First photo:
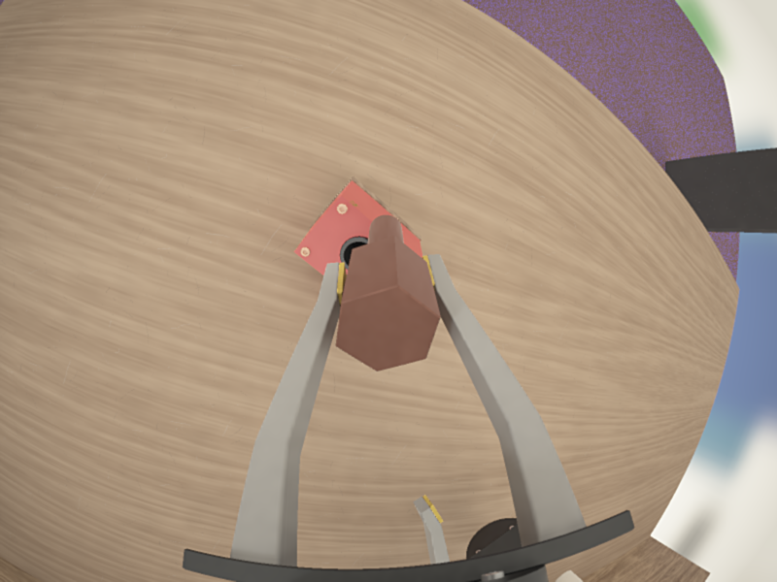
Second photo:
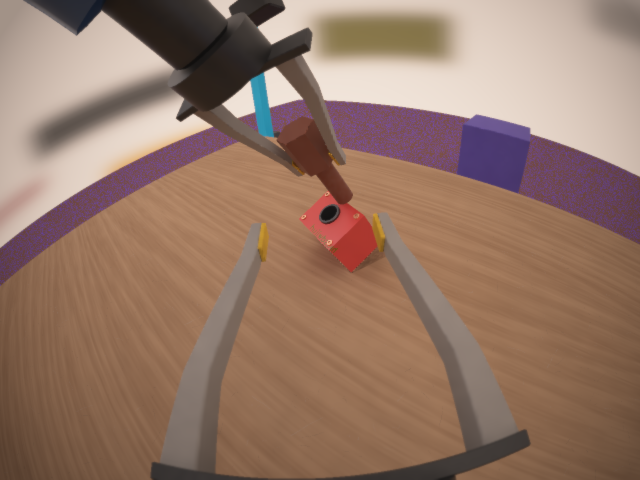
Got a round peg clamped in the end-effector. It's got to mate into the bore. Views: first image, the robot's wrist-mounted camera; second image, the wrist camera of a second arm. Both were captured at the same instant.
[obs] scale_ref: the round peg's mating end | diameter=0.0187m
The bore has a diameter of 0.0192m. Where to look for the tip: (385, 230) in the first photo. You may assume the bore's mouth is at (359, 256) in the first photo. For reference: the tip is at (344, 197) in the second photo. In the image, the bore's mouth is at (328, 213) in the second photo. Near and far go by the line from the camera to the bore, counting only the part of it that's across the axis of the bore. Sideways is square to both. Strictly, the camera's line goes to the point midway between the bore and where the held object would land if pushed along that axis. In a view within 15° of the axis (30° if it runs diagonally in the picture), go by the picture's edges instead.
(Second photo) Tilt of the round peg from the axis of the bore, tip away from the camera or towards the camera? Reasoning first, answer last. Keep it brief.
Tip at (344, 197)
50 mm back along its center line: (320, 164)
If it were straight, that would be at (319, 163)
The difference has a component of 1.3 px towards the camera
At about 0.58 px/mm, that's 1.3 / 0.58 = 2.2 mm
Its tail end leans asin(2.2 / 50) = 3° that way, so its tip points away from the camera
Answer: away

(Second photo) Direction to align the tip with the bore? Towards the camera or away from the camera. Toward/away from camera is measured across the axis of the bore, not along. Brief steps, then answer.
The second photo: tip at (344, 197), bore at (328, 213)
The first photo: tip at (385, 230), bore at (359, 256)
Let g be the gap along the axis, d the offset away from the second photo's camera, and s the offset to the right in the second photo
s ≈ 22.9 mm
In the second photo it looks 2.0 mm out along the axis: 0.76 g + 0.65 d - 0.03 s = 2.0
In the first photo it looks -18.3 mm out along the axis: 0.4 g - 0.55 d - 0.73 s = -18.3
Solving: g = 0.7 mm, d = 3.4 mm
Answer: towards
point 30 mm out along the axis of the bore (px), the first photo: (353, 279)
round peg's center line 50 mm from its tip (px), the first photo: (386, 270)
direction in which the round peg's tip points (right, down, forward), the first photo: [-0.01, -0.50, 0.87]
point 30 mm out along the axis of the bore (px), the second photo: (313, 194)
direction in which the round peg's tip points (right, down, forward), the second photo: [0.48, 0.49, 0.73]
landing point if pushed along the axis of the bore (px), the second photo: (344, 197)
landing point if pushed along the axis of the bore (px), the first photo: (385, 229)

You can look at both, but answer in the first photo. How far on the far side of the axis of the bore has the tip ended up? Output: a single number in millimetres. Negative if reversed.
-19.5

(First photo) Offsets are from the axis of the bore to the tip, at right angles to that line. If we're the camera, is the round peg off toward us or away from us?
toward us
